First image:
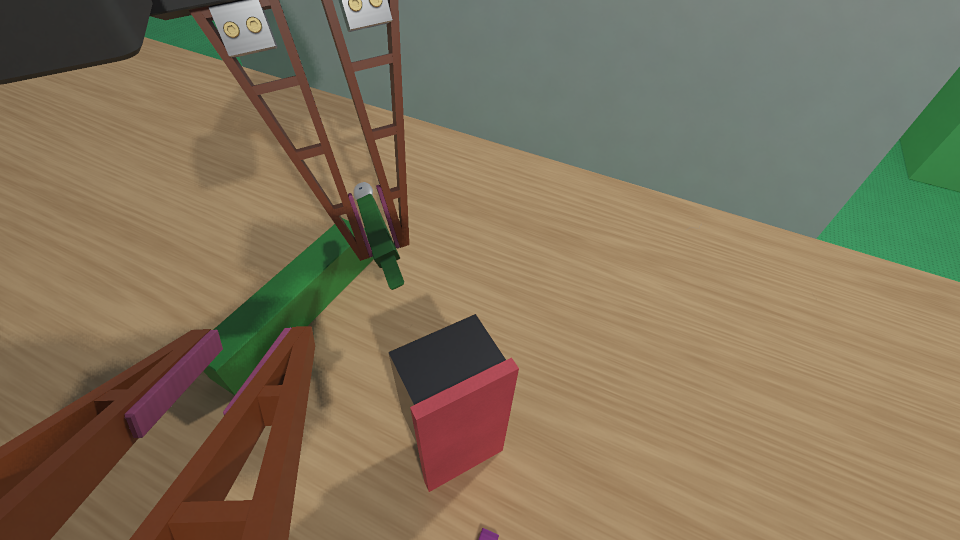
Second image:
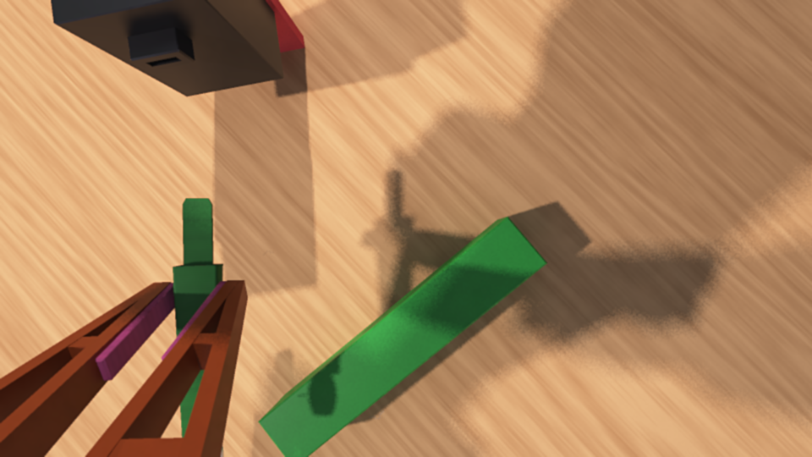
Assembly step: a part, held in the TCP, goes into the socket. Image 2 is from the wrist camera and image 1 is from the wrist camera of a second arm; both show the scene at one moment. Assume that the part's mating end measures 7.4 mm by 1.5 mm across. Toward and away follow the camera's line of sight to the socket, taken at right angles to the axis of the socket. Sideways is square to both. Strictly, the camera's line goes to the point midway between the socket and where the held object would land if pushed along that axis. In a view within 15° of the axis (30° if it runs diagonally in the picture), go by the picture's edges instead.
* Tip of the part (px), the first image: [397, 286]
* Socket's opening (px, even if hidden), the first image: [431, 338]
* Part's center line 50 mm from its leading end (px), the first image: [372, 217]
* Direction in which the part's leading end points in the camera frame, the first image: [0.37, 0.71, -0.60]
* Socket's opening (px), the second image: [163, 61]
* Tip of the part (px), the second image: [197, 198]
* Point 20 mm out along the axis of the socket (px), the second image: [174, 136]
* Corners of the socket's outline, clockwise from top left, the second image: [145, 62], [175, 56], [181, 60], [152, 66]
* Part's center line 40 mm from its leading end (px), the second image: [200, 344]
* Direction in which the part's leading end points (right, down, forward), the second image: [-0.03, -1.00, 0.02]
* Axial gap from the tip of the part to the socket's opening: 35.8 mm
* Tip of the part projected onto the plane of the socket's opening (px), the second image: [180, 71]
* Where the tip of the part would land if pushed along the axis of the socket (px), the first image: [431, 346]
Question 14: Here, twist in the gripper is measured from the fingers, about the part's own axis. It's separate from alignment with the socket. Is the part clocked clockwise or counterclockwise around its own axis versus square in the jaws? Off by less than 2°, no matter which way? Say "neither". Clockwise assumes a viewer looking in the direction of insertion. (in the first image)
Clockwise
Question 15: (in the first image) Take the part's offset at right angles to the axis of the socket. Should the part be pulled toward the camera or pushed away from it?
pulled
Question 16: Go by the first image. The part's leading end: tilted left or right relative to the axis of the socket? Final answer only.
Left
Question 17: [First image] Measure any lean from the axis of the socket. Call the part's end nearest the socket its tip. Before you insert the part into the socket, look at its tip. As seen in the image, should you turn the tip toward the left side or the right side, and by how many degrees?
The right side, 7 degrees
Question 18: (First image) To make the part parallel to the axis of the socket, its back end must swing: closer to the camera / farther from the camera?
Closer
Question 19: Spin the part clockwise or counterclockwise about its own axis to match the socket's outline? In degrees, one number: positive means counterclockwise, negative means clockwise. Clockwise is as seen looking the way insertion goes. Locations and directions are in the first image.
17
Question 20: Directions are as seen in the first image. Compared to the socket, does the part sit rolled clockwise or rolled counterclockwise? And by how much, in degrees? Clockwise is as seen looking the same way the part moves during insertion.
Clockwise, 17°
